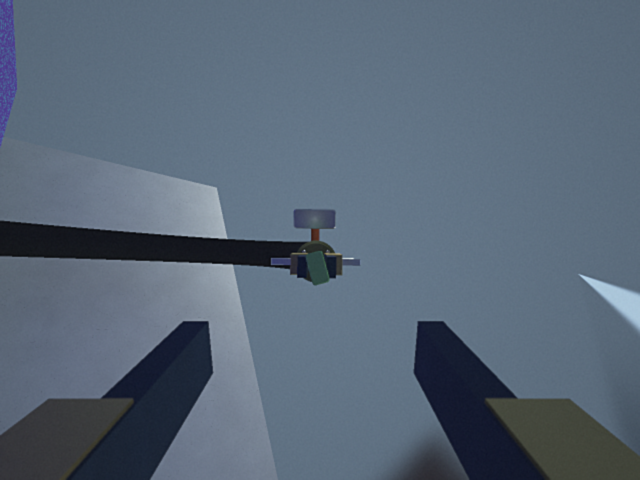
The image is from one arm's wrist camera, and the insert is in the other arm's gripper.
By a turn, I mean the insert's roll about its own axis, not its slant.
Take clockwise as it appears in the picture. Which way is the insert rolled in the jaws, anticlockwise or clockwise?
anticlockwise

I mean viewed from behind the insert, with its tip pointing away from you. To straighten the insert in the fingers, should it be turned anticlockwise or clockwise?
anticlockwise
